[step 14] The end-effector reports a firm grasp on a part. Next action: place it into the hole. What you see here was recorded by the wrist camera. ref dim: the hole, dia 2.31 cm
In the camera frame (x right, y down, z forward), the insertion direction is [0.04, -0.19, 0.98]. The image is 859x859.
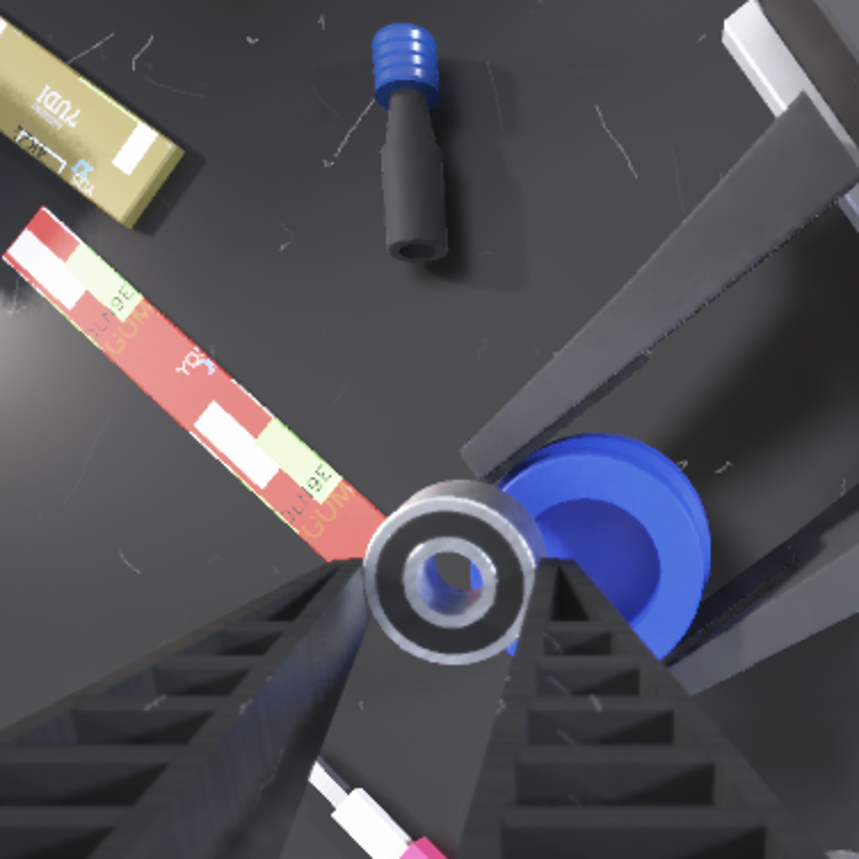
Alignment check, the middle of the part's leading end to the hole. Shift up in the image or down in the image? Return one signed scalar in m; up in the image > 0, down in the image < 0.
-0.006
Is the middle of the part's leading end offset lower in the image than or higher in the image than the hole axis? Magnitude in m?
0.006 m higher
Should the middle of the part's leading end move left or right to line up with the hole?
Right
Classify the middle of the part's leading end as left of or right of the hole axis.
Left
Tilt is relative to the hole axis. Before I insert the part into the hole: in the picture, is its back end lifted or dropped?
Dropped
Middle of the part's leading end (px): (465, 560)
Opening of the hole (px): (586, 572)
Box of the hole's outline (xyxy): [511, 498, 660, 644]
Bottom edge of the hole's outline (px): (586, 644)
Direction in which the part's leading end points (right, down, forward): [0.04, -0.27, 0.96]
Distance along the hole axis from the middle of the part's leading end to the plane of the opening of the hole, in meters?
Can't tell exactly when looking along the axis: probably 0.004 to 0.022 m. A look from the side would help.
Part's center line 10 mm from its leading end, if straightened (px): (450, 576)
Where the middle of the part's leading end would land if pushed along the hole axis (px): (489, 535)
